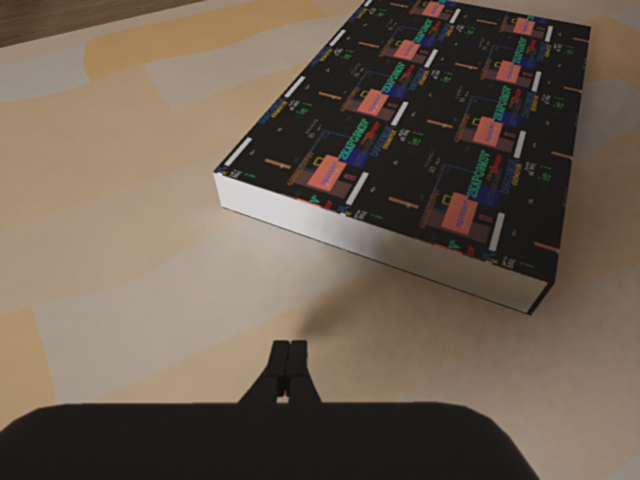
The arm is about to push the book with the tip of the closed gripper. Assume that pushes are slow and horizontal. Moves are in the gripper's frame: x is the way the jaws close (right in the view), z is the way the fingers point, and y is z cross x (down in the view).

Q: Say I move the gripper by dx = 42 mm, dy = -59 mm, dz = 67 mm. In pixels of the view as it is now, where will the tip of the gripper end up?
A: [386, 175]

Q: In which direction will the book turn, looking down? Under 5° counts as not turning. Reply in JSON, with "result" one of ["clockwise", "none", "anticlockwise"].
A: {"result": "none"}
